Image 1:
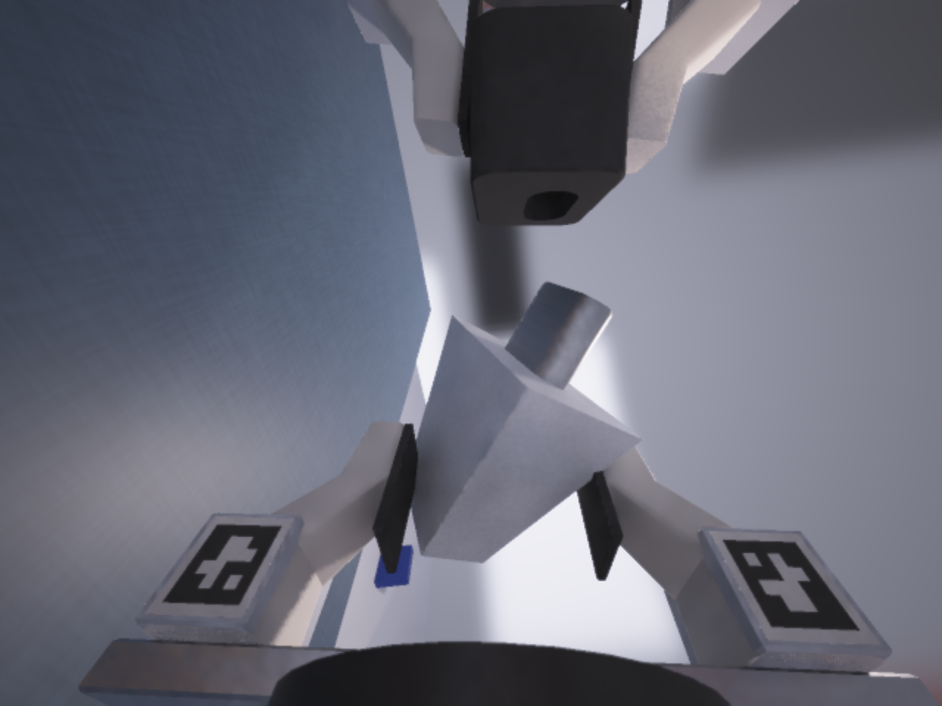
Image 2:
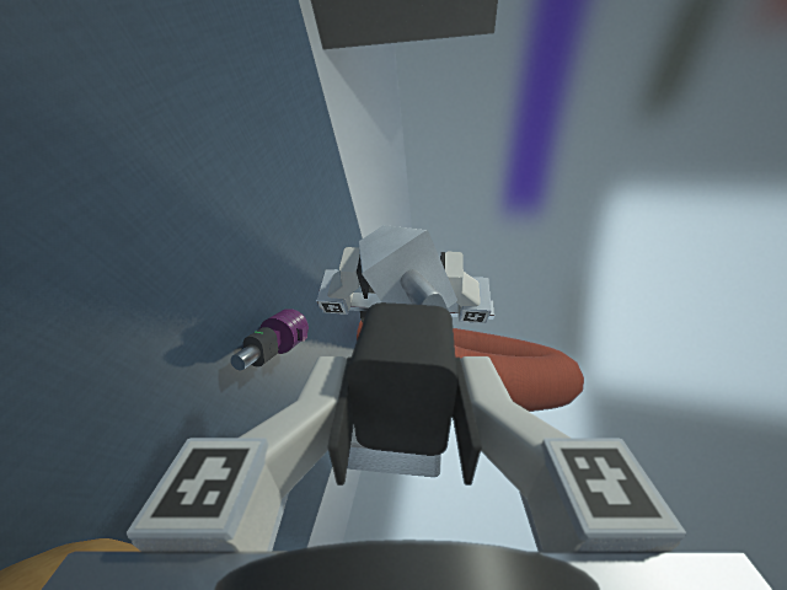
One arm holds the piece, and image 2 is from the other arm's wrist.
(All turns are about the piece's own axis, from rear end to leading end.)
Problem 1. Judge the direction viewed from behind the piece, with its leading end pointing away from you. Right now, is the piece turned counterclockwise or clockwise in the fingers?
Clockwise
